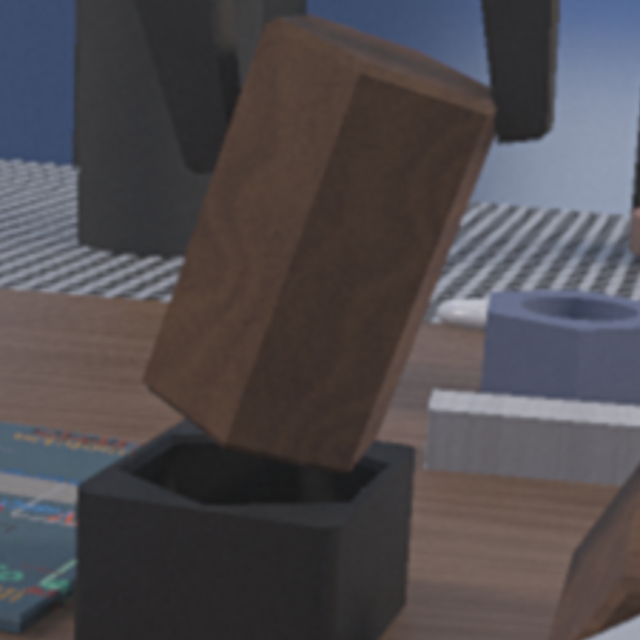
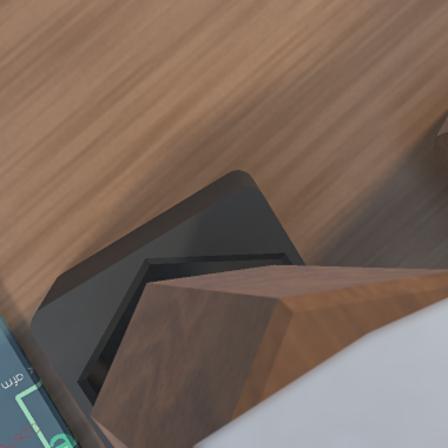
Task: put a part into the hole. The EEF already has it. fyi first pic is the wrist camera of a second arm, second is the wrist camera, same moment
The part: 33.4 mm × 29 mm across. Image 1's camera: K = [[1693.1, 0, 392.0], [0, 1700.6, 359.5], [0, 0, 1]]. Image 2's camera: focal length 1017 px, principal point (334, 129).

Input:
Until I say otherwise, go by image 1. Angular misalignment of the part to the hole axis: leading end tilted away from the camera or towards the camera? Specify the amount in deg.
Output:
Away, 5.3 deg
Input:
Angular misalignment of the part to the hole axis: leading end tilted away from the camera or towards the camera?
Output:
Away
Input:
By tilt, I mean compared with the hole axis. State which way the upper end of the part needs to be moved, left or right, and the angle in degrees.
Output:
Left, 16.8 degrees
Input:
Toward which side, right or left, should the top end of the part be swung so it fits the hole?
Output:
left
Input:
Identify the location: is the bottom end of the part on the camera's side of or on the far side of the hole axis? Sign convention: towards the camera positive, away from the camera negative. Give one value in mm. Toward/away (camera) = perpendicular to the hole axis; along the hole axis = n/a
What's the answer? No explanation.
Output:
0
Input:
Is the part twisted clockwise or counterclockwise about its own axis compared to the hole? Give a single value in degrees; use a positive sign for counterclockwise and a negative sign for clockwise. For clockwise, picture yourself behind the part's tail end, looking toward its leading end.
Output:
3.8
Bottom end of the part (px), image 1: (260, 417)
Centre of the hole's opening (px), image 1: (255, 466)
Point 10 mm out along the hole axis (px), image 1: (259, 393)
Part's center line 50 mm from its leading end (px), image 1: (393, 56)
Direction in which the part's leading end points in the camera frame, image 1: [-0.35, 0.89, 0.28]
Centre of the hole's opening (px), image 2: (218, 374)
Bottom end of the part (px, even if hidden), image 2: (222, 388)
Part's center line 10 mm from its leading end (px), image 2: (246, 398)
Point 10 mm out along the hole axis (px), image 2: (221, 398)
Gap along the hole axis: 7 mm
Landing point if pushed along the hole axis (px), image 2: (220, 372)
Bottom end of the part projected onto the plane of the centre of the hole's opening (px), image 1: (258, 466)
